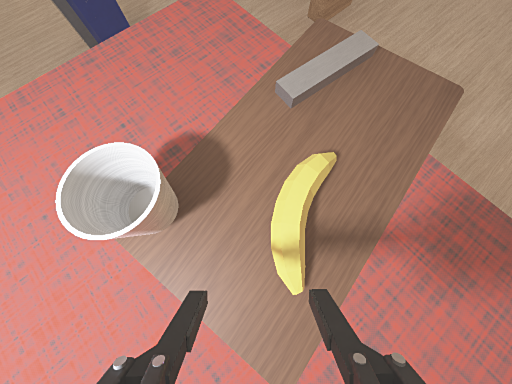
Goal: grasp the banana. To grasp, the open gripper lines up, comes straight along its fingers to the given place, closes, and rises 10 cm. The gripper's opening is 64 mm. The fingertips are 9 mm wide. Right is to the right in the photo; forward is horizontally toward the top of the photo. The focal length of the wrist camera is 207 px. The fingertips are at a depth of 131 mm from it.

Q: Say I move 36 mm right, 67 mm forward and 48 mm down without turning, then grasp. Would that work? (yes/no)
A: no
